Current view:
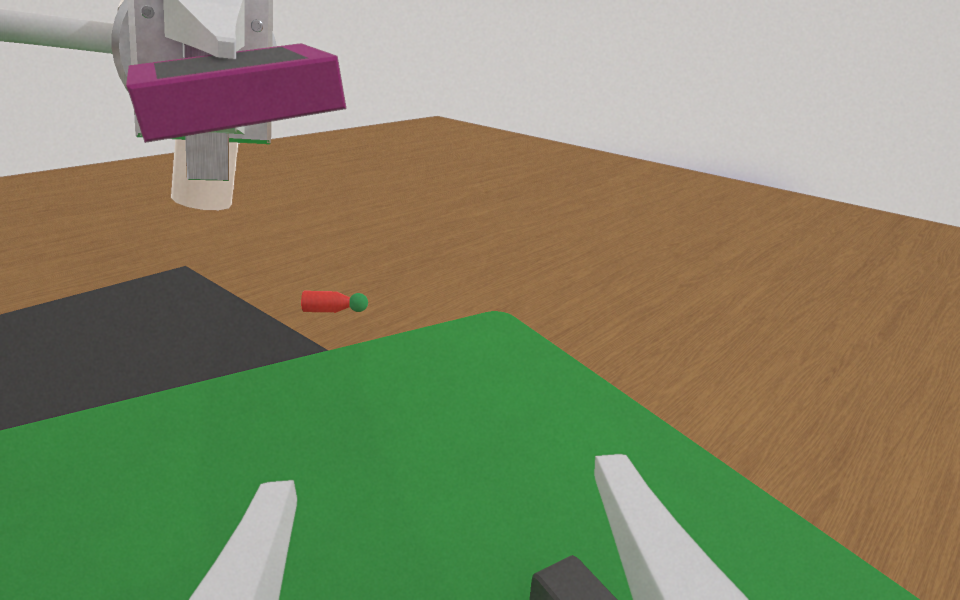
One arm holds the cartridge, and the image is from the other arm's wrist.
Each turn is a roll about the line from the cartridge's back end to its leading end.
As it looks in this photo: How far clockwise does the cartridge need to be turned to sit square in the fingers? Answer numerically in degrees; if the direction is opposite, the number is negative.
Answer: +13
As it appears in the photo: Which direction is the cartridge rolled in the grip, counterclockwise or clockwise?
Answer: counterclockwise
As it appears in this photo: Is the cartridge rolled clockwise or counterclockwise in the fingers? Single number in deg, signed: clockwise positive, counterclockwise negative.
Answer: -13
